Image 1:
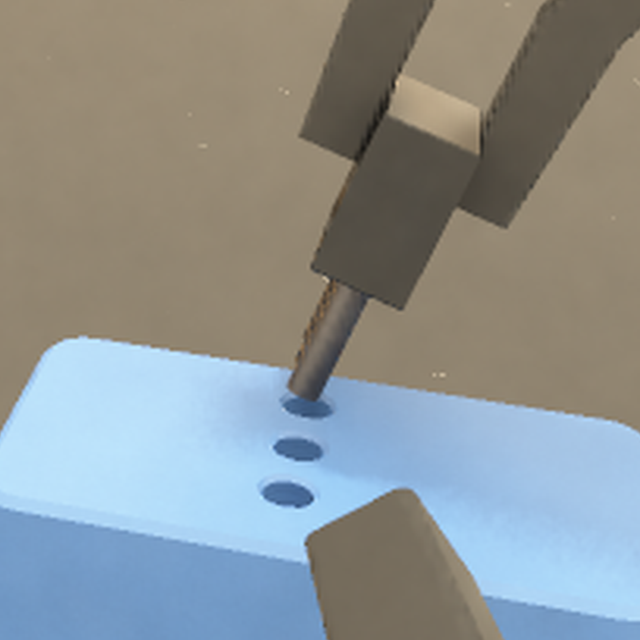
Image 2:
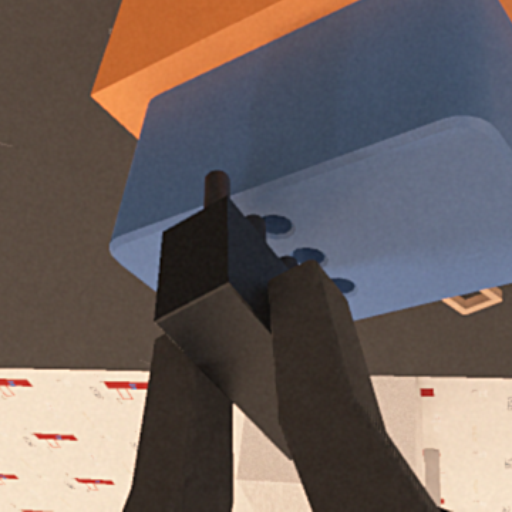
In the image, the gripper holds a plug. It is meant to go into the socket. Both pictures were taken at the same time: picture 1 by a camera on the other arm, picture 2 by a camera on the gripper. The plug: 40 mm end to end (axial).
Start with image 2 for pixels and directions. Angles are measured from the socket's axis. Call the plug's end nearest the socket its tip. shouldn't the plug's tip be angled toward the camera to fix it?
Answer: yes
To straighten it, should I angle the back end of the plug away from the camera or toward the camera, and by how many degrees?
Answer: Away from the camera, 17 degrees
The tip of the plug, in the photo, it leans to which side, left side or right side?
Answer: left
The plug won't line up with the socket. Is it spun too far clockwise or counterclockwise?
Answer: It's spun 2° too far clockwise.
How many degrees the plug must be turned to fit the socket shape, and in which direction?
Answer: 2° counterclockwise
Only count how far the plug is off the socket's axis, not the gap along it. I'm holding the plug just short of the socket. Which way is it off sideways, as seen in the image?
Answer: Left.
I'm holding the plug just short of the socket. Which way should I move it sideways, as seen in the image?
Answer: Right.
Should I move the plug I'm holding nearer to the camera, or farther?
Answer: I should move it farther.
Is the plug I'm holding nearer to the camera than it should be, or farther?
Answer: It's nearer than it should be.
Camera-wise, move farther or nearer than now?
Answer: Farther
